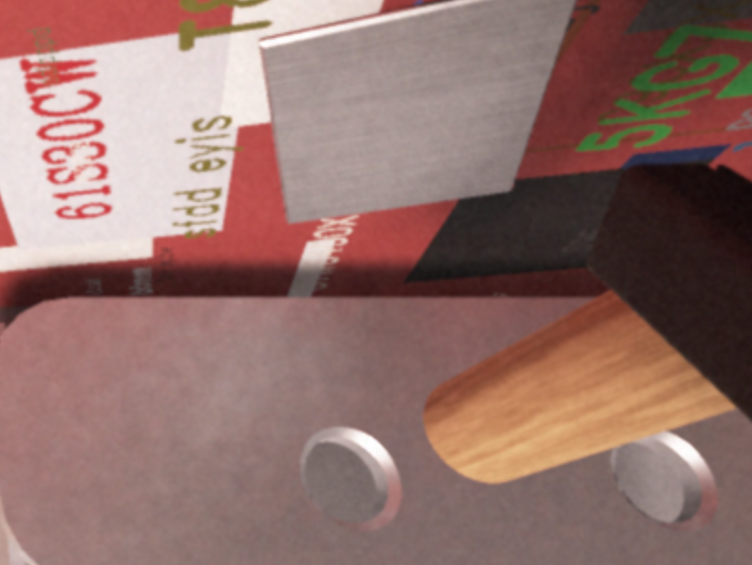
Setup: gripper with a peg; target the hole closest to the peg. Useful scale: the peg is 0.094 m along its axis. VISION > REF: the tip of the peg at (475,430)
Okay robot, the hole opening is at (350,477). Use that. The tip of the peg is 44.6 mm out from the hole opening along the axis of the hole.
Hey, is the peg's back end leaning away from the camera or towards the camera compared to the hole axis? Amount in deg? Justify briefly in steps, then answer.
Tip at (475,430)
30 mm back along its center line: (587,382)
If it were straight, that would be at (611,384)
The difference has a component of 19.0 px towards the camera
At about 7.1 px/mm, that's 19.0 / 7.1 = 2.7 mm
Its back end leans asin(2.7 / 30) = 5° that way, so its tip points away from the camera
So: Towards, 5°
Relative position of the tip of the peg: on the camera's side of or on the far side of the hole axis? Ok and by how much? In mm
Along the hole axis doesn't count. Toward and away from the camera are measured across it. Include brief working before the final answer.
Tip at (475,430), hole at (350,477)
Gap along the axis ≈ 44.6 mm
Pushed straight in, it lands at (342,475)
Its miss has a component of 6.0 px towards the camera
Scale that way ≈ 4.85 px/mm
Offset = 6.0 / 4.85 = 1.2 mm
So: Camera's side, 1.2 mm
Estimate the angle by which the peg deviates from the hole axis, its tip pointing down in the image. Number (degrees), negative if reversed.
2
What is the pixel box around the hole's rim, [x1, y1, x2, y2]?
[308, 436, 392, 521]
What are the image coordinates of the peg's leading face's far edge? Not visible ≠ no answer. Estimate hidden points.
(514,417)
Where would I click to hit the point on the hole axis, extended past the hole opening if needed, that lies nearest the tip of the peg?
(485,433)
